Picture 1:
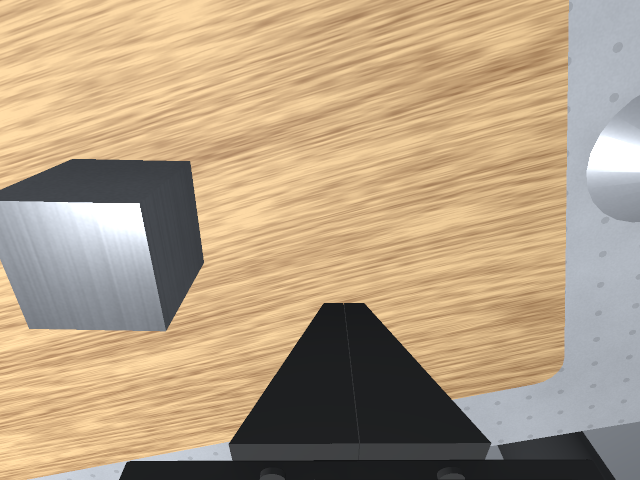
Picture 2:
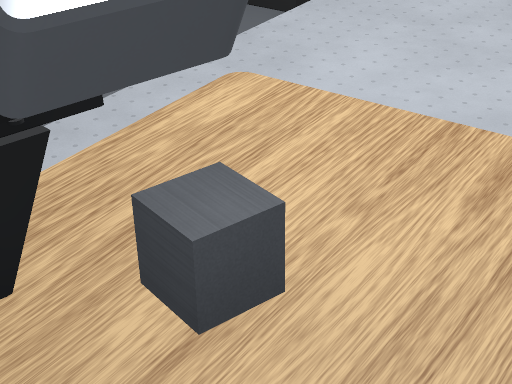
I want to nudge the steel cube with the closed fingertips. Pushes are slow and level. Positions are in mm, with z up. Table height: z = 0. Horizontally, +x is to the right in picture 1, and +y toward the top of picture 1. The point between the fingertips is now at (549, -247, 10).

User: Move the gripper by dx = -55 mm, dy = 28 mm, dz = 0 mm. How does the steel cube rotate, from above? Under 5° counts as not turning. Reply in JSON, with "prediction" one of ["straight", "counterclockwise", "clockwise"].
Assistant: {"prediction": "straight"}

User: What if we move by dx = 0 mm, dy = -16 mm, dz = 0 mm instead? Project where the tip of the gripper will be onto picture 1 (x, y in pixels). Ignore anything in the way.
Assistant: (342, 344)
